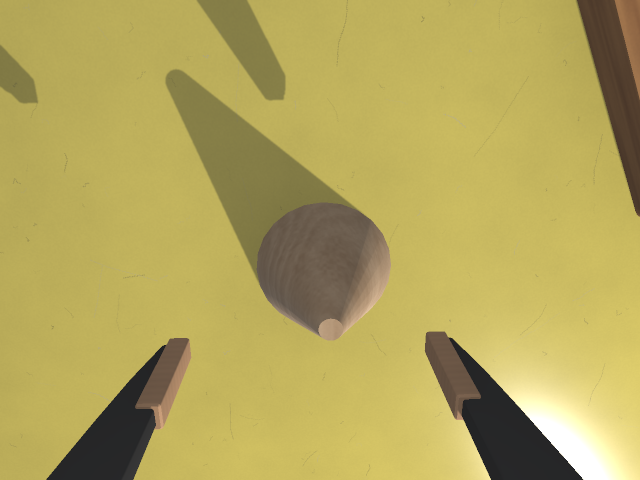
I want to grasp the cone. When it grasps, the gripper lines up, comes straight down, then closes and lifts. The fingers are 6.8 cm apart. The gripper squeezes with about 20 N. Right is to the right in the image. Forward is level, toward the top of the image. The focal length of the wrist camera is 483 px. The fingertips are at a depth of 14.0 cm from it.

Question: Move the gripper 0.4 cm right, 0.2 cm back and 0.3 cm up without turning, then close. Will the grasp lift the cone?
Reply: No.

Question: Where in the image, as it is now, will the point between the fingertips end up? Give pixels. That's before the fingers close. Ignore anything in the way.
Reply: [321, 355]
